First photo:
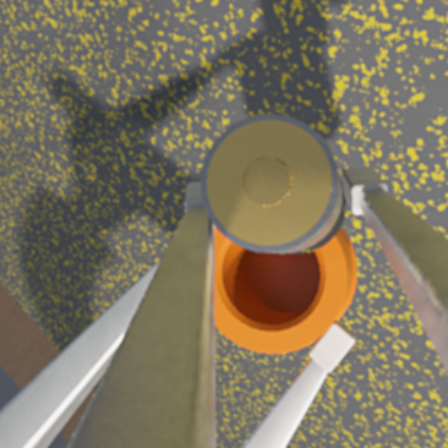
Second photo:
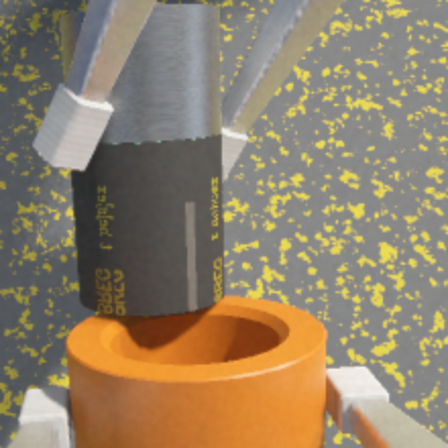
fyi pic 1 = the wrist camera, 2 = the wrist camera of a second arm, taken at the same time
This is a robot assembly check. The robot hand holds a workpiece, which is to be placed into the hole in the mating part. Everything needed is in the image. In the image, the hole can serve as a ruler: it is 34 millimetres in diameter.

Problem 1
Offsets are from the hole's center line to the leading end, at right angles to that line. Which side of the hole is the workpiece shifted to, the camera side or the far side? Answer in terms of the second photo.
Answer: The far side, 23.5 mm.
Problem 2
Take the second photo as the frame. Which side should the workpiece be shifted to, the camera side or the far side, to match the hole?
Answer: The camera side, 23.5 mm.
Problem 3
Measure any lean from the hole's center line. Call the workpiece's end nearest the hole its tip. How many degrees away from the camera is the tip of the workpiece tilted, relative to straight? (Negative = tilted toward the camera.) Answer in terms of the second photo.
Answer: -2°
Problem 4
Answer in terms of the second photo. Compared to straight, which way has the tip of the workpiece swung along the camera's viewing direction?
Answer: Toward the camera
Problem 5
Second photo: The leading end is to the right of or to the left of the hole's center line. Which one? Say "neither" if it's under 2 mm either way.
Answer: left
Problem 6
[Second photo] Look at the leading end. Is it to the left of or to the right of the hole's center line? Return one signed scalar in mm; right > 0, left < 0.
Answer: -8.5
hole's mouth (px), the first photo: (269, 273)
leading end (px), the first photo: (296, 203)
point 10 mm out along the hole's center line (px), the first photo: (263, 274)
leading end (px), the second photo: (152, 297)
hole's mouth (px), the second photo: (193, 331)
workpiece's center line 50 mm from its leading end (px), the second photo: (141, 67)
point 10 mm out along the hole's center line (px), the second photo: (191, 282)
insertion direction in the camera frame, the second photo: [0.07, 0.95, 0.31]
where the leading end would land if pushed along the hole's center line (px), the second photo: (152, 300)
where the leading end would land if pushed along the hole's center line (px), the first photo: (296, 204)
